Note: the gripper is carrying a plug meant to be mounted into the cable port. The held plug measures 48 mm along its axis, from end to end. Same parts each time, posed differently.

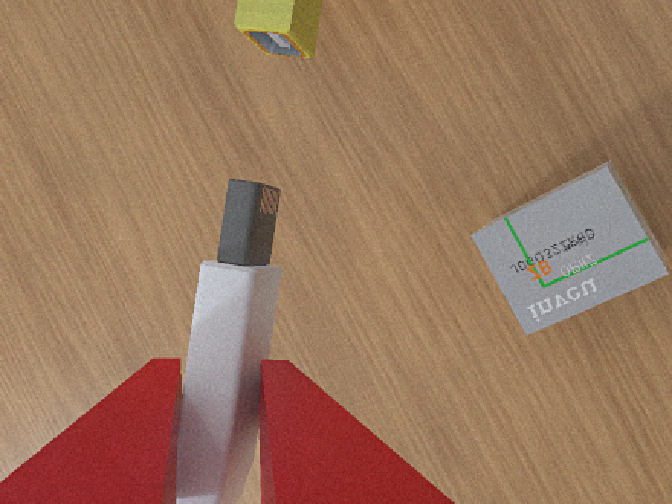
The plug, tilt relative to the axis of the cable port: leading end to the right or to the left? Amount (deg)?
left, 0.1°
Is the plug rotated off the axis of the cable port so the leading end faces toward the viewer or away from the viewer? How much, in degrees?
0.0°
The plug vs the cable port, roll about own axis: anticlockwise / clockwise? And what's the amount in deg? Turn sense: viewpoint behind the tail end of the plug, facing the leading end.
0.0°
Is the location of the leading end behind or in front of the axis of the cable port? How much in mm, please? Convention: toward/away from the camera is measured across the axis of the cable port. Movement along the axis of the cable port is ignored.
behind, 0.1 mm
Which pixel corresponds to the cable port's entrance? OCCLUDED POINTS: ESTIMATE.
(276, 44)

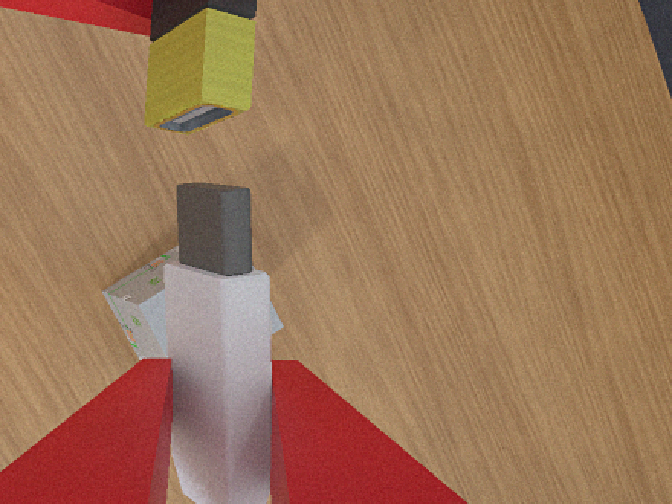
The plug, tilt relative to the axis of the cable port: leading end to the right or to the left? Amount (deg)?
left, 5.4°
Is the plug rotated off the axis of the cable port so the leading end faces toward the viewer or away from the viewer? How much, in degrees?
toward, 16.8°
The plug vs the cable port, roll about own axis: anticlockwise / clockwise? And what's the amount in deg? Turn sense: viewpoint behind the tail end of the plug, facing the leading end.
clockwise, 0.6°
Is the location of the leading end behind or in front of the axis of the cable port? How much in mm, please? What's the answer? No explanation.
in front, 0.6 mm
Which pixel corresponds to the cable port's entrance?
(194, 119)

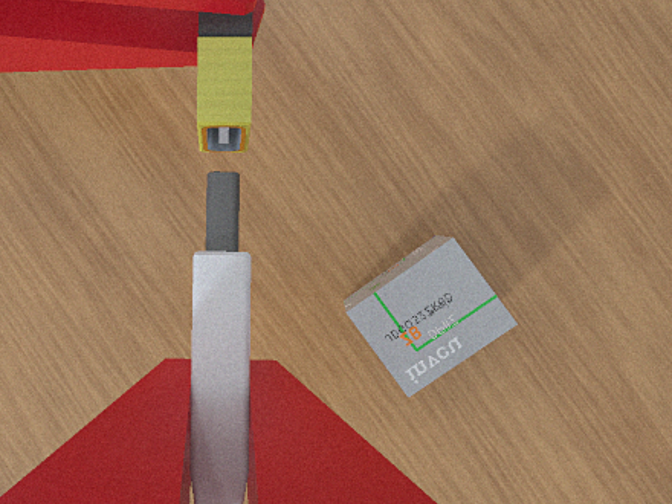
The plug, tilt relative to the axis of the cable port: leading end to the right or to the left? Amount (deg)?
0.0°
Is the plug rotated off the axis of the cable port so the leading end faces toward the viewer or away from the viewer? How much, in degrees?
0.0°
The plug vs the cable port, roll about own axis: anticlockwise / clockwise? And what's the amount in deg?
0.0°
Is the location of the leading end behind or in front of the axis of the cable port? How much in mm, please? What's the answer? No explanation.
0.0 mm
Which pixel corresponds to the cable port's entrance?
(223, 139)

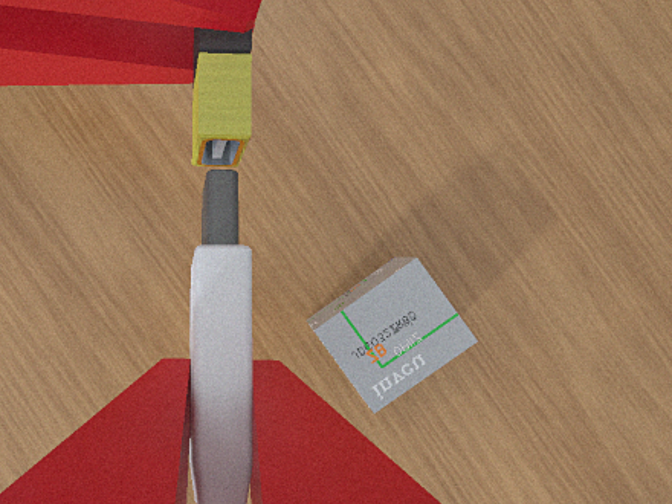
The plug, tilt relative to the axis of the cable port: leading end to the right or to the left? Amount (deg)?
left, 0.5°
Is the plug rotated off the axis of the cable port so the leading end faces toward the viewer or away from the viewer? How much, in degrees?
away, 3.6°
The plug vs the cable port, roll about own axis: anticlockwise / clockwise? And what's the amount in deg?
anticlockwise, 0.6°
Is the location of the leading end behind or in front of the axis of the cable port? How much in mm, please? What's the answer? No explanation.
in front, 0.1 mm
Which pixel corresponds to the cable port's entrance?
(219, 153)

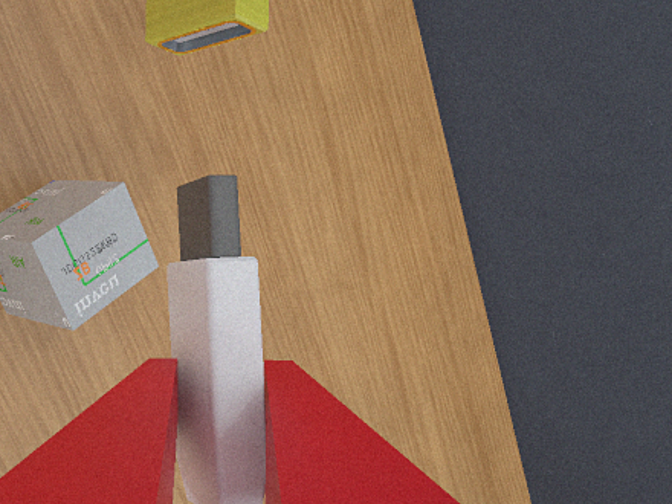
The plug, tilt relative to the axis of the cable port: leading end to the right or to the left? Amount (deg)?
left, 3.9°
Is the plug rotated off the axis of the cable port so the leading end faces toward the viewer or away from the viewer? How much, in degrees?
toward, 4.7°
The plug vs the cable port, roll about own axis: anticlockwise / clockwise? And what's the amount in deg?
anticlockwise, 28.6°
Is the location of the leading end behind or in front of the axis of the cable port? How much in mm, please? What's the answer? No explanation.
behind, 1.6 mm
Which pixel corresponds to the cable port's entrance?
(205, 37)

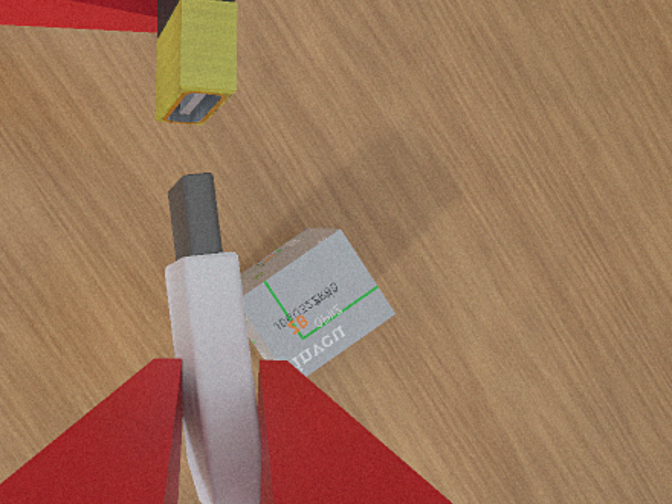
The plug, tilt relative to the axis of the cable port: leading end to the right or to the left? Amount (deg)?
left, 7.9°
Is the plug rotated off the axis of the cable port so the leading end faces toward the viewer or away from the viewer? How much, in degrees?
toward, 2.3°
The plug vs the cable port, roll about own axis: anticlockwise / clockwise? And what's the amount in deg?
anticlockwise, 3.0°
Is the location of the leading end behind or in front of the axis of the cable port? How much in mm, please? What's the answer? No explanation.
behind, 6.0 mm
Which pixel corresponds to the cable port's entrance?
(193, 108)

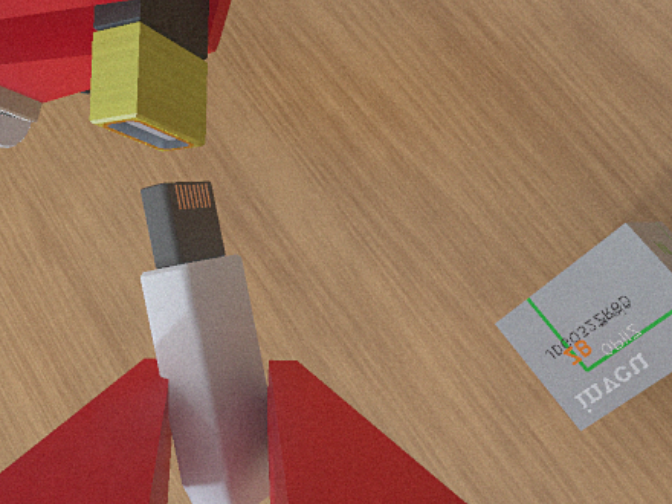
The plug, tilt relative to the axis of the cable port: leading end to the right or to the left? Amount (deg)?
left, 13.1°
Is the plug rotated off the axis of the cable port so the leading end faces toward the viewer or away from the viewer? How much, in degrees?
toward, 6.1°
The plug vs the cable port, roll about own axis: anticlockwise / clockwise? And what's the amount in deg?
clockwise, 0.3°
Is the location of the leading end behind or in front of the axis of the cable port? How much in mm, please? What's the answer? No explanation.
behind, 6.8 mm
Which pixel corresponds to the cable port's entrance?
(149, 135)

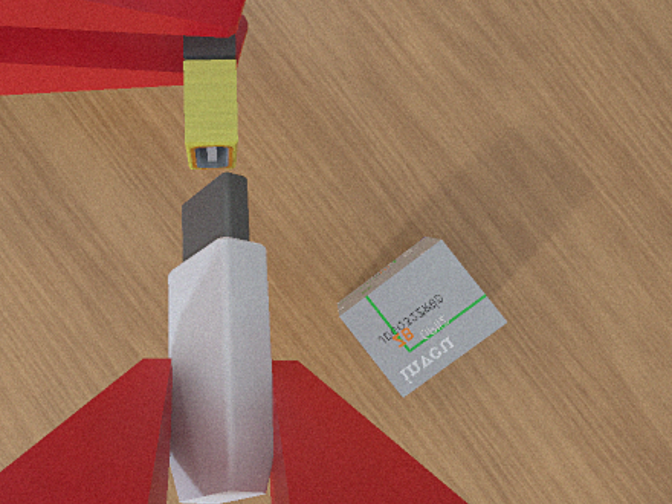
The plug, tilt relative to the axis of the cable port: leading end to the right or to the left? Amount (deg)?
left, 0.3°
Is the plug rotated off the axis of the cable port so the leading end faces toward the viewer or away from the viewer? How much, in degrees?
away, 15.9°
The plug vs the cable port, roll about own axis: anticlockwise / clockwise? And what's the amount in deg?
clockwise, 31.7°
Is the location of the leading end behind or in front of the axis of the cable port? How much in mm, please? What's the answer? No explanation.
behind, 4.5 mm
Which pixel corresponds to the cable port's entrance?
(212, 157)
